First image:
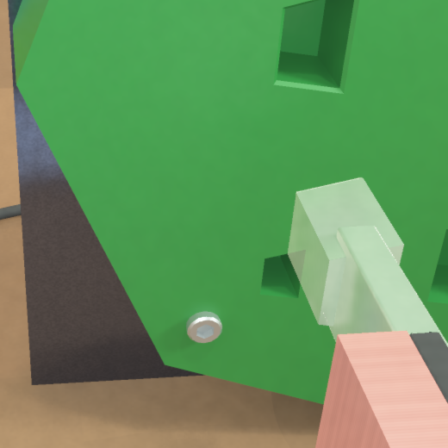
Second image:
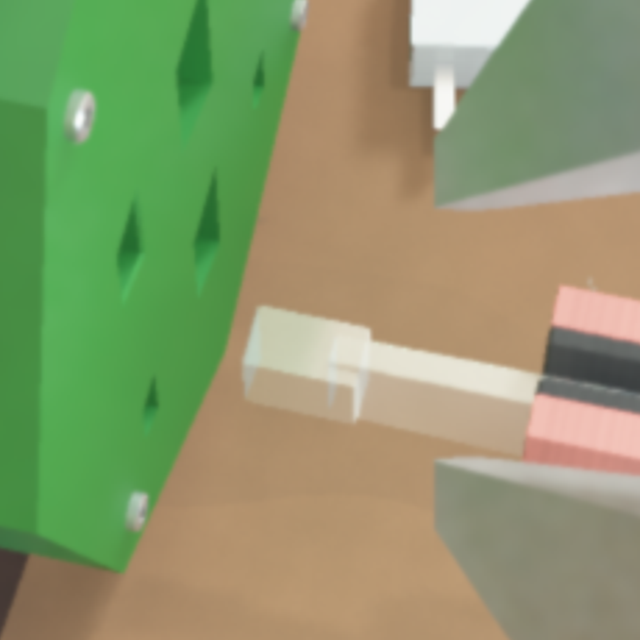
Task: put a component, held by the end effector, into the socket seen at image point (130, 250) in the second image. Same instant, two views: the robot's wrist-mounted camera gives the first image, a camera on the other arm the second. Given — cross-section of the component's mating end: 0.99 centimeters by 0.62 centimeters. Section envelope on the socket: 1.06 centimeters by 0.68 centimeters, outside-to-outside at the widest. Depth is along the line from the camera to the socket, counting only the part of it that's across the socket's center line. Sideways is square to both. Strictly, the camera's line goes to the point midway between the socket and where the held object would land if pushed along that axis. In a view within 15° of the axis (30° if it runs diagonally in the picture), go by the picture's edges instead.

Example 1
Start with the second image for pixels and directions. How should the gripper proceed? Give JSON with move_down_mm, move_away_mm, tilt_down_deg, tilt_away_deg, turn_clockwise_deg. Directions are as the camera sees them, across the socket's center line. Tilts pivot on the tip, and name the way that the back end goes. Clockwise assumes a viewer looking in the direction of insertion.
{"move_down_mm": -7.9, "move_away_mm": -10.7, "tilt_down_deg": 0, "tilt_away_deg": 1, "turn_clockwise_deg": 0}
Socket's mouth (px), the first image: (315, 44)
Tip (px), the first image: (322, 219)
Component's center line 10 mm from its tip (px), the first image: (353, 281)
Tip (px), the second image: (251, 356)
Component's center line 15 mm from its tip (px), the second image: (396, 387)
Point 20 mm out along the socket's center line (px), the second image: (331, 291)
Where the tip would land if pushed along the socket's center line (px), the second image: (137, 333)
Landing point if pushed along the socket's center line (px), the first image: (289, 158)

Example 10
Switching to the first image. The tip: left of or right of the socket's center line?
Left

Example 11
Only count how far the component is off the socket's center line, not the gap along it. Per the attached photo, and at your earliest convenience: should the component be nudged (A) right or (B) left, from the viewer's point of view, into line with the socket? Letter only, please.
A
